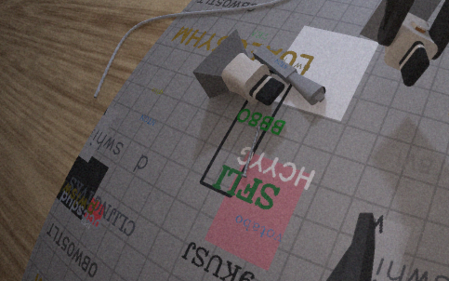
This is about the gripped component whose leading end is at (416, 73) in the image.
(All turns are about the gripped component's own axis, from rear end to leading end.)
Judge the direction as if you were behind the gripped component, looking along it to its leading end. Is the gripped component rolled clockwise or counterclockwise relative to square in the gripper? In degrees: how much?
9° counterclockwise
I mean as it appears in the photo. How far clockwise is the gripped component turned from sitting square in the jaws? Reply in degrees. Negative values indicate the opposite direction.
9
